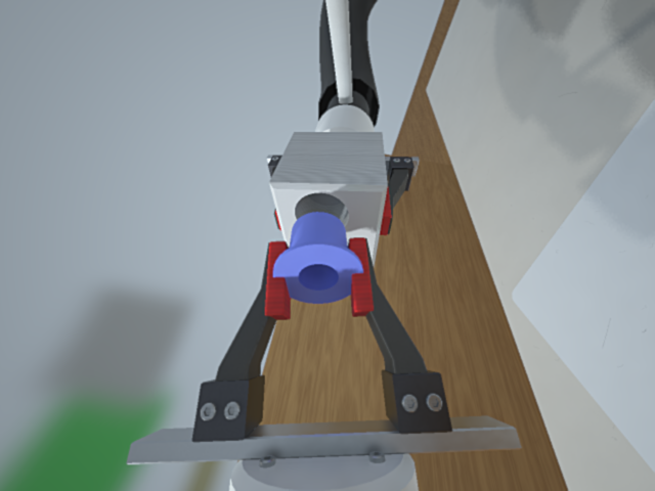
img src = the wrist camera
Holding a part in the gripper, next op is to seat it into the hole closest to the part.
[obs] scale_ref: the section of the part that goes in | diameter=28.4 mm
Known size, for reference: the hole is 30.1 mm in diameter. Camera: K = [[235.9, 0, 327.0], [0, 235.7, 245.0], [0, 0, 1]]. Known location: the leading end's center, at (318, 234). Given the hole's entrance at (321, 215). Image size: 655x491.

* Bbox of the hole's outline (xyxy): [294, 192, 348, 234]
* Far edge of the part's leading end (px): (315, 254)
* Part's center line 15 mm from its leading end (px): (318, 254)
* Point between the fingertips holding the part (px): (318, 246)
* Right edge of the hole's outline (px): (348, 220)
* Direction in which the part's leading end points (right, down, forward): [-0.02, -0.67, 0.75]
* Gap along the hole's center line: 12.8 mm
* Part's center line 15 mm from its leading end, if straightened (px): (314, 257)
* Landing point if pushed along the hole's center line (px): (321, 218)
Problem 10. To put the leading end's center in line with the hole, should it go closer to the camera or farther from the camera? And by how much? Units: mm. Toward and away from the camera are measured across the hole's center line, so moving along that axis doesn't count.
2.0 mm closer
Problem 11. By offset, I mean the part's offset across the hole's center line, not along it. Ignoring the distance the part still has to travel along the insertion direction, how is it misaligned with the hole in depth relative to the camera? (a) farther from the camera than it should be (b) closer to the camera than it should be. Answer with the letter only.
a
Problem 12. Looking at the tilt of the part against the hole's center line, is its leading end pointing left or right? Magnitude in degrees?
7 deg left
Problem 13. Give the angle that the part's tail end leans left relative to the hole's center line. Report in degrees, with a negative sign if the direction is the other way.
-7
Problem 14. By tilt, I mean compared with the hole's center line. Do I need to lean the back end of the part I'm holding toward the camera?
No.
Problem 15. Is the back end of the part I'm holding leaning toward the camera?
Yes.
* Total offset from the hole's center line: 2.1 mm
